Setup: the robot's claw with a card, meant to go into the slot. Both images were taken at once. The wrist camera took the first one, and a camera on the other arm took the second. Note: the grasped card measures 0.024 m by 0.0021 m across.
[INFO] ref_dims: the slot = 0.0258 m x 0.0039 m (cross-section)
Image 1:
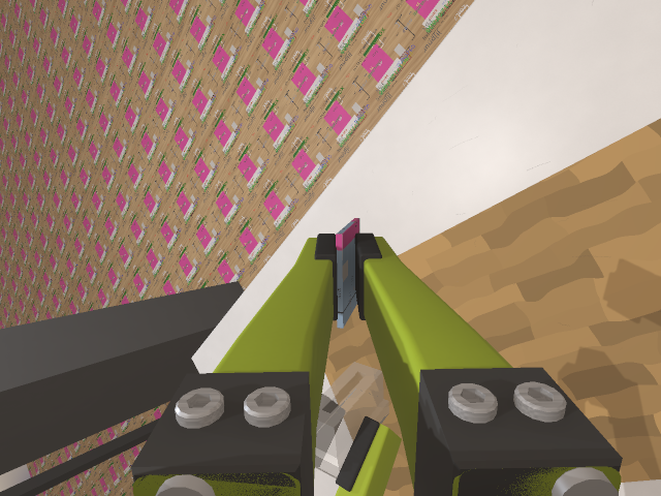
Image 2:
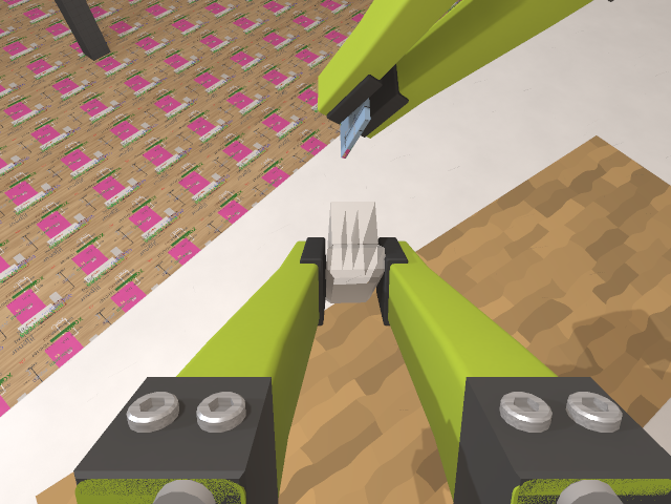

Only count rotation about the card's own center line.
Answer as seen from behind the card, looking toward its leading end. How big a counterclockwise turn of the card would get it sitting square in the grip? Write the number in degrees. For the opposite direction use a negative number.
17

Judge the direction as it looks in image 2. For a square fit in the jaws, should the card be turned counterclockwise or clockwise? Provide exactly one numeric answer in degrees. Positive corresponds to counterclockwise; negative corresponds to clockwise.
-17
